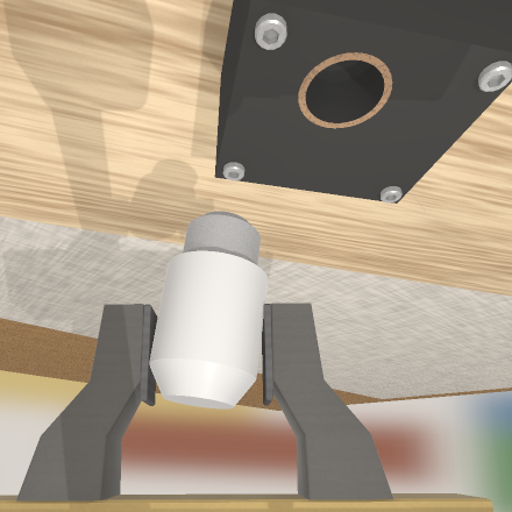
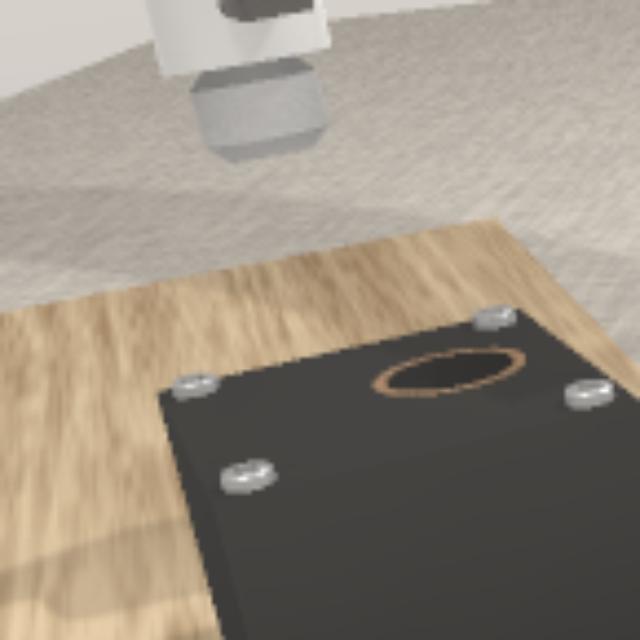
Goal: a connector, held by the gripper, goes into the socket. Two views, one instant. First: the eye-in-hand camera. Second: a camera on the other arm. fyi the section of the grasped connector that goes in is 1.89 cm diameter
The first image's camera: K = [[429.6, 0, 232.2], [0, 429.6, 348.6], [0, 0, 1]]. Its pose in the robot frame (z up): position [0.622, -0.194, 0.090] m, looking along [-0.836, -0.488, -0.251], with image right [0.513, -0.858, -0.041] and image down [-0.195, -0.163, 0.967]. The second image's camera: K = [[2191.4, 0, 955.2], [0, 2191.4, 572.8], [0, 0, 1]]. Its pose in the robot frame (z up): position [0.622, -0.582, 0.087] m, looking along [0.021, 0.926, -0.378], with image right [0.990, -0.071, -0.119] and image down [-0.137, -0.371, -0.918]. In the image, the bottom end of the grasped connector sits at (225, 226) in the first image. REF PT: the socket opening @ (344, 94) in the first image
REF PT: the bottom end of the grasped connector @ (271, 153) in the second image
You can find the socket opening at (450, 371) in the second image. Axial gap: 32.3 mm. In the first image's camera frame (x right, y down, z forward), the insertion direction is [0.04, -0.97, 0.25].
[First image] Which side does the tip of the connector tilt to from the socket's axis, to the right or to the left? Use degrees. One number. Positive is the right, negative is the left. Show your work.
Tip at (225, 226)
30 mm back along its center line: (208, 337)
If it were straight, that would be at (219, 338)
The difference has a component of 11.0 px to the left
At about 4.13 px/mm, that's 11.0 / 4.13 = 2.7 mm
Its tail end leans asin(2.7 / 30) = 5° that way, so its tip points to the right
=> 5
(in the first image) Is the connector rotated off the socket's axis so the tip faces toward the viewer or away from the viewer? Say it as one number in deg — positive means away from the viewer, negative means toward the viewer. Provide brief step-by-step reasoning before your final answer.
Tip at (225, 226)
30 mm back along its center line: (208, 337)
If it were straight, that would be at (219, 338)
The difference has a component of 0.8 px toward the viewer
At about 1.32 px/mm, that's 0.8 / 1.32 = 0.6 mm
Its tail end leans asin(0.6 / 30) = 1° that way, so its tip points away from the viewer
=> 1
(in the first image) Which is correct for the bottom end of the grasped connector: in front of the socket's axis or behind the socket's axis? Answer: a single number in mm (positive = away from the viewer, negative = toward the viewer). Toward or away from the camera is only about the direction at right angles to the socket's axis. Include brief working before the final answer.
The first image: tip at (225, 226), socket at (344, 94)
The second image: tip at (271, 153), socket at (450, 371)
Let g be the gap along the axis, d the offset away from the first image's camera, and s the offset to the right in the first image
s ≈ -29.6 mm
In the first image it looks 24.6 mm out along the axis: 0.71 g + 0.69 d + 0.11 s = 24.6
In the second image it looks 37.3 mm out along the axis: 0.97 g - 0.11 d - 0.23 s = 37.3
Solving: g = 32.2 mm, d = 7.2 mm
=> 7.2
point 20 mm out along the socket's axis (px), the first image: (346, 162)
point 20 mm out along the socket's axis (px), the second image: (422, 241)
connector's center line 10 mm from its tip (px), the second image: (254, 88)
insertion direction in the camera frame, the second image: [0.12, 0.92, 0.38]
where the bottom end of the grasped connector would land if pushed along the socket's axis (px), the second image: (320, 356)
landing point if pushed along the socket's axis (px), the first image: (230, 121)
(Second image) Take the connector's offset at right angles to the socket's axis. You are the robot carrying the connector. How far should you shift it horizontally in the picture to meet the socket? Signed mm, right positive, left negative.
+18.5 mm
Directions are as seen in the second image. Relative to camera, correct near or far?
Near
